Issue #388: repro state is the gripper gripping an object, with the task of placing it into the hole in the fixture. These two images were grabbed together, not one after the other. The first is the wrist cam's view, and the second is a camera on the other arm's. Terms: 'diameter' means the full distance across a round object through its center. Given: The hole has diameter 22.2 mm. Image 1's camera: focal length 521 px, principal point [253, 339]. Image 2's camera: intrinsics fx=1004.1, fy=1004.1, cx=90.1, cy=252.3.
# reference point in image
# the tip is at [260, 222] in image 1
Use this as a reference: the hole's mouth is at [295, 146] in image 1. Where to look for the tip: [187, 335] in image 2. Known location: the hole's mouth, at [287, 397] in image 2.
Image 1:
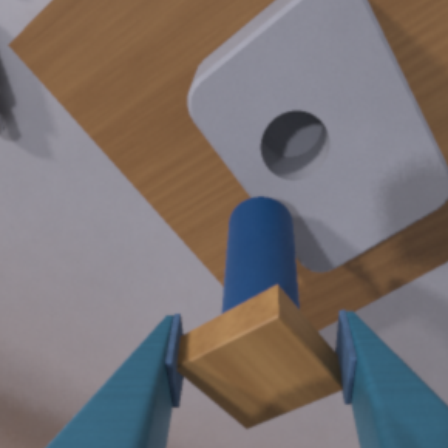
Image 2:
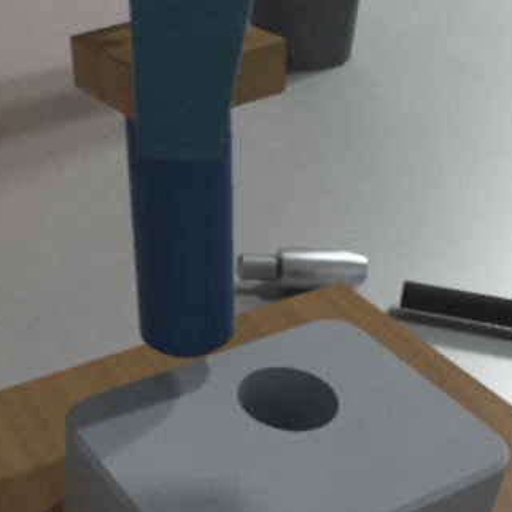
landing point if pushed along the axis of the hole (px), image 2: [185, 359]
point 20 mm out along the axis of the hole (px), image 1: [299, 170]
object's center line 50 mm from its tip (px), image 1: [260, 322]
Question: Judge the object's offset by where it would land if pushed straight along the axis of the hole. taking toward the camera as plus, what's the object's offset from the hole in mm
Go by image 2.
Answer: -9.1 mm
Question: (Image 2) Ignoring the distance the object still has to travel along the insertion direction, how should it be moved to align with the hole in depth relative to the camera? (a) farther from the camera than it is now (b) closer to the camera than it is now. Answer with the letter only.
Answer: b
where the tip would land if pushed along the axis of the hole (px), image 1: [260, 213]
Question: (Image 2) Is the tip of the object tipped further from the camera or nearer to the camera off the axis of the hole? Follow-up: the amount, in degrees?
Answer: 0°
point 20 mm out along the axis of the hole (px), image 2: [298, 323]
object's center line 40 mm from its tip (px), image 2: [180, 177]
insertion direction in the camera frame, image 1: [0.00, -0.63, 0.78]
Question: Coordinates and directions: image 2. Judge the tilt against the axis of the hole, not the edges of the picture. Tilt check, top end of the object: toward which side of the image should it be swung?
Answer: Right
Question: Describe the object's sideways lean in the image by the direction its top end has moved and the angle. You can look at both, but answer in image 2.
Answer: Left, 6°
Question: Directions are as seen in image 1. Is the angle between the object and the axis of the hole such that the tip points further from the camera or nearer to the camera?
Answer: nearer
